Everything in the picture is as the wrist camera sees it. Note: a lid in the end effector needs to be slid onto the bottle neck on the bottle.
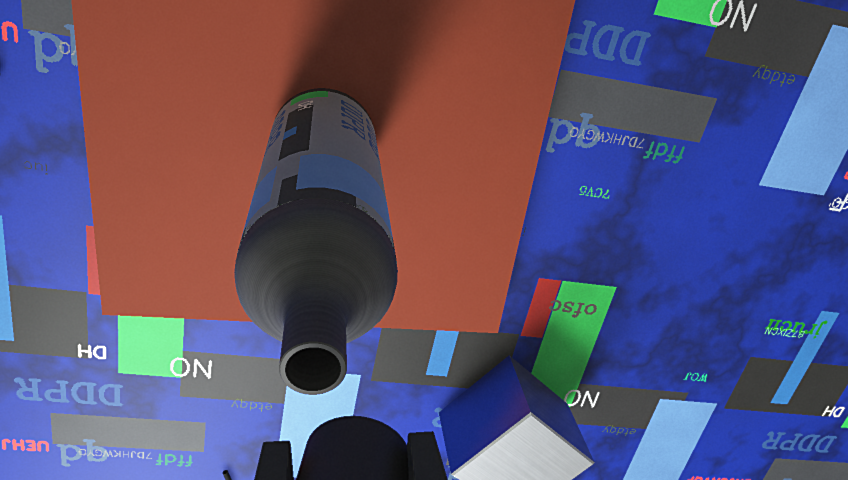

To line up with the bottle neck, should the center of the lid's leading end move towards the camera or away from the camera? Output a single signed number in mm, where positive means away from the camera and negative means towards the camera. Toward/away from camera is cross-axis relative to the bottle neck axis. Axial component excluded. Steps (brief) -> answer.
Leading end at (358, 454), bottle neck at (313, 369)
Gap along the axis ≈ 11.4 mm
Pushed straight on, it lands at (356, 405)
Its miss has a component of 37.2 px away from the camera
Scale that way ≈ 4.55 px/mm
Offset = 37.2 / 4.55 = 8.2 mm
Final answer: -8.2

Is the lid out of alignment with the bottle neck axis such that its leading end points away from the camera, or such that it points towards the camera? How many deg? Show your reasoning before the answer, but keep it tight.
If it were straight, the lid would be seen about 46° from end-on
It's seen about 46° from end-on
Its back end leans 46 - 46 = 0°
Final answer: 0 degrees

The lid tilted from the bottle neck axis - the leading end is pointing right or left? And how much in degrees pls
Right, 10 degrees
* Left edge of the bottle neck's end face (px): (278, 370)
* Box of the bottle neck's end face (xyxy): [279, 342, 347, 395]
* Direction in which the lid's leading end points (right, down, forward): [0.06, -0.45, 0.89]
